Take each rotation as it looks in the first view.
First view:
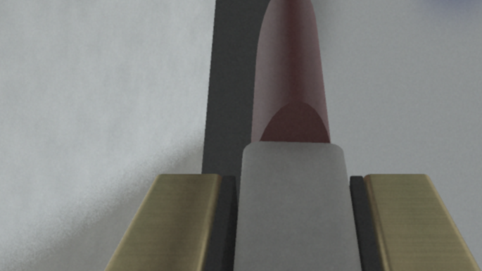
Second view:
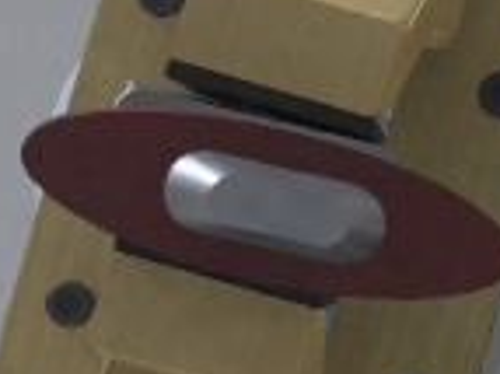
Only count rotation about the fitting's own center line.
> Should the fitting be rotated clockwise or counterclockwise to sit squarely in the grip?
counterclockwise
